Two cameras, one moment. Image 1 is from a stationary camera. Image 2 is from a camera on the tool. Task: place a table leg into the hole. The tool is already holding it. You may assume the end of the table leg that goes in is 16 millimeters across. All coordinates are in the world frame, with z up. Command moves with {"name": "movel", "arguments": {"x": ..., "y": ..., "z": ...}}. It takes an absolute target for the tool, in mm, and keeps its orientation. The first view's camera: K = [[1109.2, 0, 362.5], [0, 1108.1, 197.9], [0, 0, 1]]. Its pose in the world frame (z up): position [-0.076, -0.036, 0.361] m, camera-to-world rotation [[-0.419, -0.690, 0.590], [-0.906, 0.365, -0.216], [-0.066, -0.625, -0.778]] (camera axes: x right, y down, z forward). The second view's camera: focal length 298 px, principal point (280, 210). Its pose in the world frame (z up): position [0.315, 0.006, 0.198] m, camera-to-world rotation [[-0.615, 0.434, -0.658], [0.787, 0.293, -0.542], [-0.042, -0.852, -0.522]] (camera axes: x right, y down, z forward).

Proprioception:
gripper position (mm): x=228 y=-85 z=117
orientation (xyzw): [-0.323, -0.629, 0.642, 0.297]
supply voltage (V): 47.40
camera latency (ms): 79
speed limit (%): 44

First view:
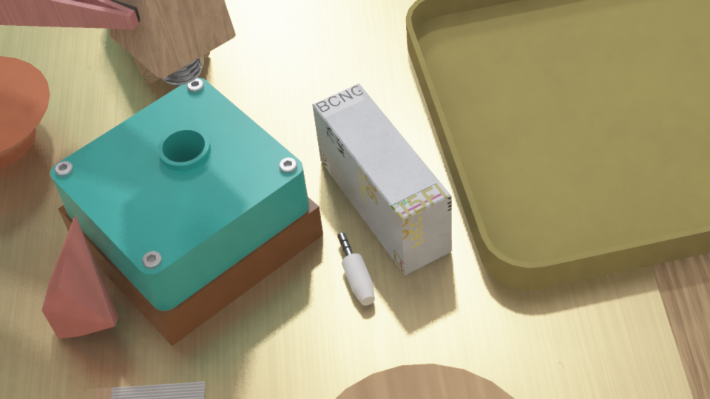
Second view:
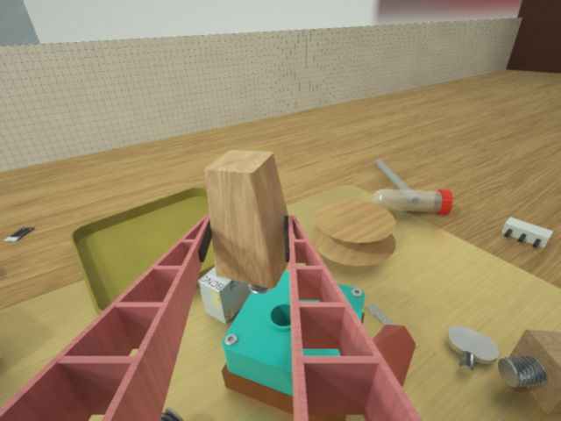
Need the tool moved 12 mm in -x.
{"name": "movel", "arguments": {"x": 216, "y": -85, "z": 117}}
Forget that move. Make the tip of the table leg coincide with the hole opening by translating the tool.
{"name": "movel", "arguments": {"x": 220, "y": -77, "z": 88}}
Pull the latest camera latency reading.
79 ms
